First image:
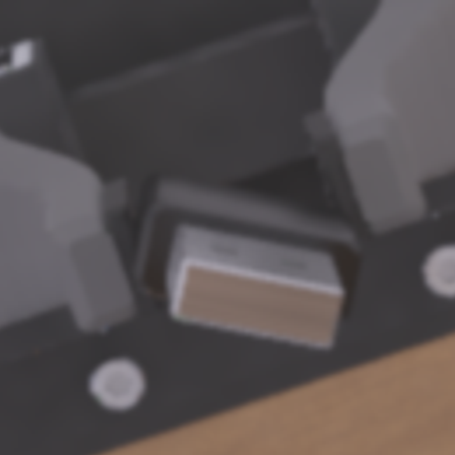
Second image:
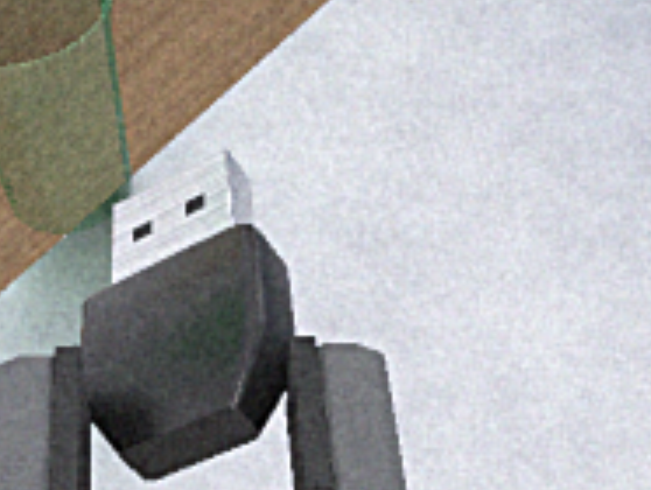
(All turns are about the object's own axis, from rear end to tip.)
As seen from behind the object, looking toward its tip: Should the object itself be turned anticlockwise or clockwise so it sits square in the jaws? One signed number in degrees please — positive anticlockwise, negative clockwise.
-31
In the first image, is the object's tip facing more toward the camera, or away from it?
Toward
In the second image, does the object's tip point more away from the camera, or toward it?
Away
